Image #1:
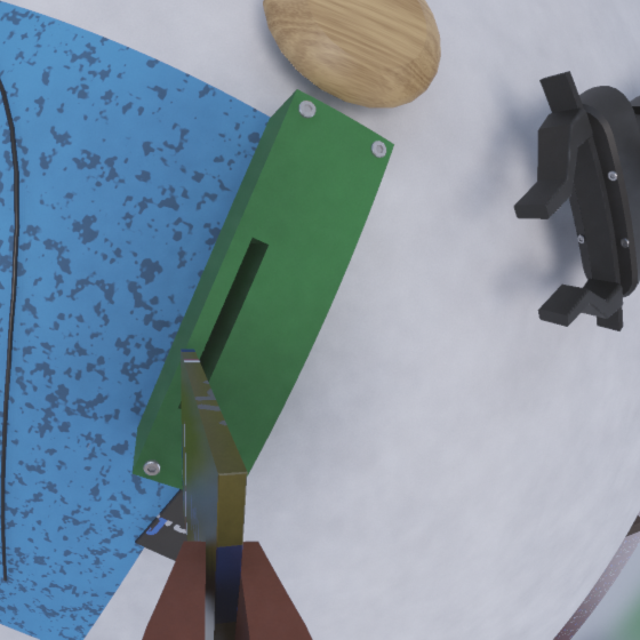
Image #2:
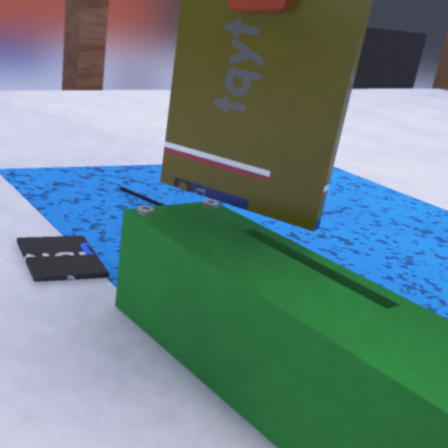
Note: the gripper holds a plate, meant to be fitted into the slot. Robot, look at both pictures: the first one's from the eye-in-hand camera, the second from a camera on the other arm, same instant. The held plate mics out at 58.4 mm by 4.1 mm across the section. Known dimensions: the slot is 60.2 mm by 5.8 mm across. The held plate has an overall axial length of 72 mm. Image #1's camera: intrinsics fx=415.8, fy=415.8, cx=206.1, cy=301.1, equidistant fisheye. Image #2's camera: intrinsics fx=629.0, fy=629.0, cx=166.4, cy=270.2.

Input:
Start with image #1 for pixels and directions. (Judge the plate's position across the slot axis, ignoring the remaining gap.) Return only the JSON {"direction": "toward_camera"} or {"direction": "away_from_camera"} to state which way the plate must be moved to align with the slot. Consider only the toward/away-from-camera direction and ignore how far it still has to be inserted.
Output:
{"direction": "toward_camera"}

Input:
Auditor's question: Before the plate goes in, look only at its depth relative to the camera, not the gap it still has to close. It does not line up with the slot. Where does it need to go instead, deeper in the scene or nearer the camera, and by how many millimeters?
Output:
Nearer the camera, 29 mm

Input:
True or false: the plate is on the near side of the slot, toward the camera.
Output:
False

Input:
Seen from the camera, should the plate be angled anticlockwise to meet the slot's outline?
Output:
No

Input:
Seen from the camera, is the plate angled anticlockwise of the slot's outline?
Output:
Yes

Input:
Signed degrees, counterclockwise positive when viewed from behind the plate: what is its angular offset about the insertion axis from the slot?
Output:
+23

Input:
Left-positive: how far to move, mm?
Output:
-20 mm

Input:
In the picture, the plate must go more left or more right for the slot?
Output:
More right

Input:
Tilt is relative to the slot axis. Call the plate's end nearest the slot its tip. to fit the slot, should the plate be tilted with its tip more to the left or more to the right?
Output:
right

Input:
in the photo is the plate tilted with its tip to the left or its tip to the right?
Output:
left

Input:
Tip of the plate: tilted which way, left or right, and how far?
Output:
2° to the left
